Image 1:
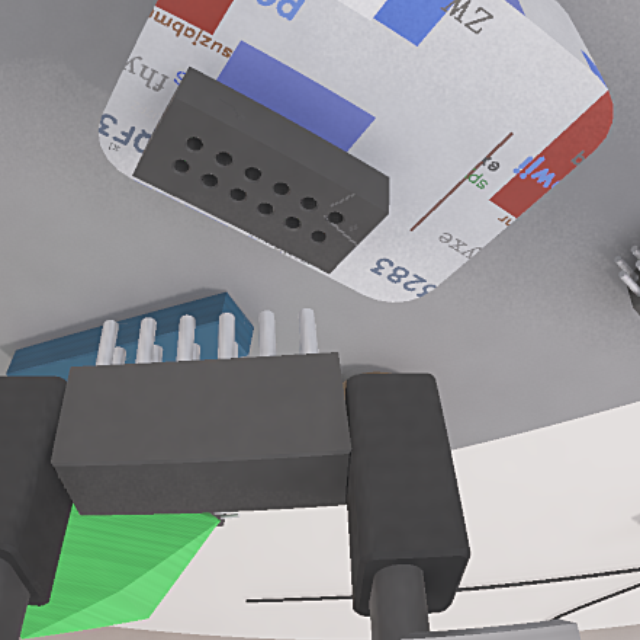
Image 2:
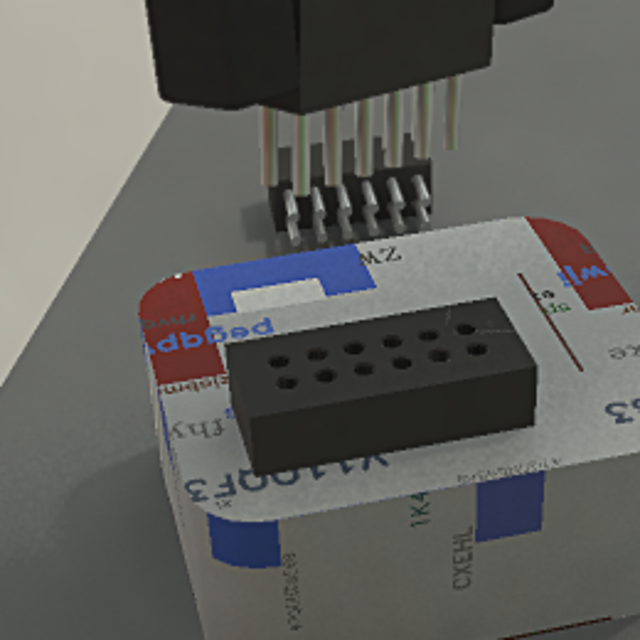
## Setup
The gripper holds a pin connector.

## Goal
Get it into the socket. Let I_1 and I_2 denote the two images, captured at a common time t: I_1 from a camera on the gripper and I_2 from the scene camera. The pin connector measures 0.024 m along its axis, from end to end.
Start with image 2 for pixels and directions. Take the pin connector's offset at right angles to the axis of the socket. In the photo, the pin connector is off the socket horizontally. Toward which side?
The left side

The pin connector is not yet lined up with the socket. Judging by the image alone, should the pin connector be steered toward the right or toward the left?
Toward the right

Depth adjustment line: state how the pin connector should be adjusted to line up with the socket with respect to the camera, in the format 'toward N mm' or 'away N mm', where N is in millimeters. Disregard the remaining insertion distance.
away 2.4 mm

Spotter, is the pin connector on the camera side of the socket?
Yes

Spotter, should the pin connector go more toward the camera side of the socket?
No

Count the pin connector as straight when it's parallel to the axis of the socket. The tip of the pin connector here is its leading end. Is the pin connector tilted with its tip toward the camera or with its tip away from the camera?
It's tilted 11° with its tip toward the camera.

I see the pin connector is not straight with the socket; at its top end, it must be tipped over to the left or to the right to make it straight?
It must be tipped to the left.

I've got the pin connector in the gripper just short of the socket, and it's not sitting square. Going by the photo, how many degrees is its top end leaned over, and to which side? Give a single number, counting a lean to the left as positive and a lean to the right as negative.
-3°
